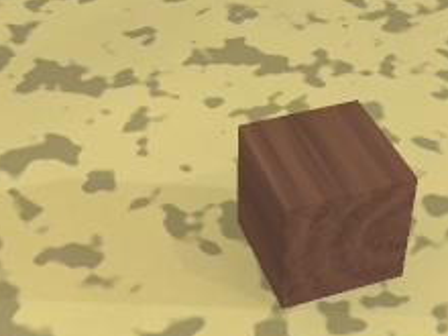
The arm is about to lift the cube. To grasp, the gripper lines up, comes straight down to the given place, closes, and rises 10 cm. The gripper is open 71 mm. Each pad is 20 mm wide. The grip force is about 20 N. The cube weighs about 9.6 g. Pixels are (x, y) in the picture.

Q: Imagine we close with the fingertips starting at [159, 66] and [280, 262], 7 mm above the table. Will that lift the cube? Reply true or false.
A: false
